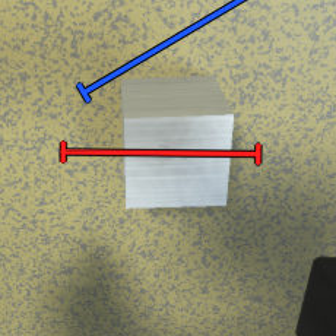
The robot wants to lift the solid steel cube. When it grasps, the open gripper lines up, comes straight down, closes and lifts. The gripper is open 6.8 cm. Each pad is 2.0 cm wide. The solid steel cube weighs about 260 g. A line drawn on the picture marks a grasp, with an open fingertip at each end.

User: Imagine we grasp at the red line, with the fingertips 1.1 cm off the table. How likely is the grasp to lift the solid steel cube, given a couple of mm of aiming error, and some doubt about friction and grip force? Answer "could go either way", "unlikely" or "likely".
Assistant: likely
